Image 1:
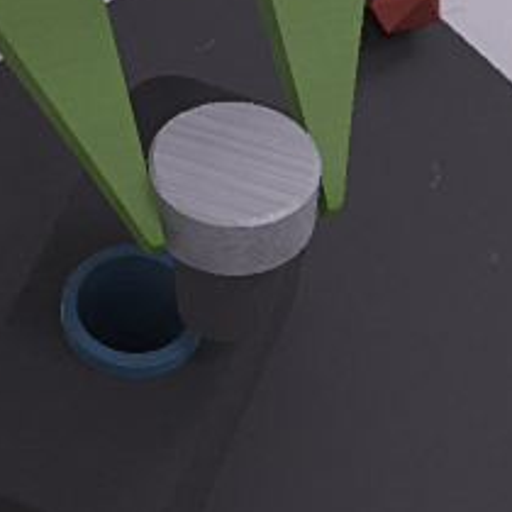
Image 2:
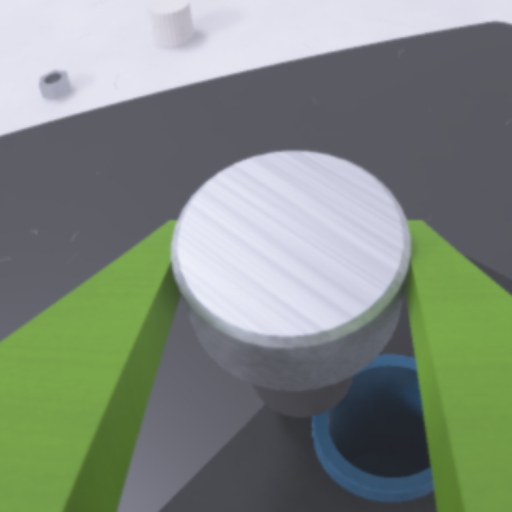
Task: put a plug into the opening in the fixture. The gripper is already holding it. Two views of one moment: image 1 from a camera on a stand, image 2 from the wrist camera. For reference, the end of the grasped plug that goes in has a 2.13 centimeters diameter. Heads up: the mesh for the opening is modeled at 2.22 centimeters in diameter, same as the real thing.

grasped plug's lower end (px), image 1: (225, 304)
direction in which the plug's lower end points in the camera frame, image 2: [0.00, 0.61, 0.80]
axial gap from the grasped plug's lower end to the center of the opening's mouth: 5.1 mm
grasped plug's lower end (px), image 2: (301, 369)
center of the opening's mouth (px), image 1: (133, 303)
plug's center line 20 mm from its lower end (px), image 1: (229, 234)
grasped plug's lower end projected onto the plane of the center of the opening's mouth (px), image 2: (303, 384)
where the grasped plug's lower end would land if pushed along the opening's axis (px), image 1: (222, 318)
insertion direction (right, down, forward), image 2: [0.01, 0.70, 0.71]
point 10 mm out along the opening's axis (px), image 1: (136, 274)
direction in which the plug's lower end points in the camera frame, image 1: [0.04, 0.69, 0.72]
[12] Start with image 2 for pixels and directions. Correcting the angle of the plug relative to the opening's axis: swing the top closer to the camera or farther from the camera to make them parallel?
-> farther
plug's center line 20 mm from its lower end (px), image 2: (296, 313)
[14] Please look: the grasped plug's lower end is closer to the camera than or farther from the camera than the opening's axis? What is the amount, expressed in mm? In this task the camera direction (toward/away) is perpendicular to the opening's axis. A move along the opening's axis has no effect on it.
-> 6.7 mm farther
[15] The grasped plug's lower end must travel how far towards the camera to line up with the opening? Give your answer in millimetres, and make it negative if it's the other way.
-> 6.7
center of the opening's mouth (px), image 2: (391, 419)
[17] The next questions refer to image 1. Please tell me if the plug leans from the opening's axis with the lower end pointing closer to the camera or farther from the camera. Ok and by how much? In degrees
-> 7° closer
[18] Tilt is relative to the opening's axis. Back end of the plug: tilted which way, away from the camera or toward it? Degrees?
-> Away from the camera, 7°
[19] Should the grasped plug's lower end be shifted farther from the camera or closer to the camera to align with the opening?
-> farther
